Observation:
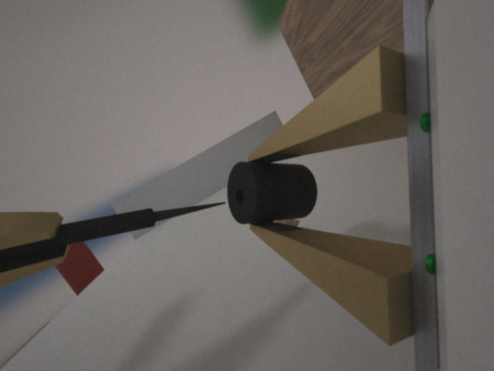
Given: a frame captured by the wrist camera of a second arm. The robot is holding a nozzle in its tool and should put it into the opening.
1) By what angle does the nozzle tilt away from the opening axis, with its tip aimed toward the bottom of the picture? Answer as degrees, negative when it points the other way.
-8

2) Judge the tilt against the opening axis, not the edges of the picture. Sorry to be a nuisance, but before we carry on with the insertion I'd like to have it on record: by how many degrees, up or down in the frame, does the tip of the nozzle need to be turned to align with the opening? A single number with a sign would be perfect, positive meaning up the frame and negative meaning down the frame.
-8°

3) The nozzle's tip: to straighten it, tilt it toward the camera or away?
Away, by 9°.

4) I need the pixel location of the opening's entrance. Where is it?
[239, 196]

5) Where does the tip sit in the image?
[225, 202]

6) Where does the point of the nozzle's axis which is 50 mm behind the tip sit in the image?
[137, 220]

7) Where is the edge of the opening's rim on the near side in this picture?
[243, 196]

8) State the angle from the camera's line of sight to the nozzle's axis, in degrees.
75°

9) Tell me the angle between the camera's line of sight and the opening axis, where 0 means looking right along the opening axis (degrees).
62°

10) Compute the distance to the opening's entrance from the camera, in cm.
15.1 cm

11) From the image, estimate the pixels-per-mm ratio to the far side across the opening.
0.7

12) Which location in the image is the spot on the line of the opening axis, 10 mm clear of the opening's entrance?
[225, 197]

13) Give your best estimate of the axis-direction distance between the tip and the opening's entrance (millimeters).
9.5 mm

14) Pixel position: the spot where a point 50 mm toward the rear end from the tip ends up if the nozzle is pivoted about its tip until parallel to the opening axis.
[136, 207]

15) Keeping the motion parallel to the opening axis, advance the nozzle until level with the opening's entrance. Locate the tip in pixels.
[238, 202]
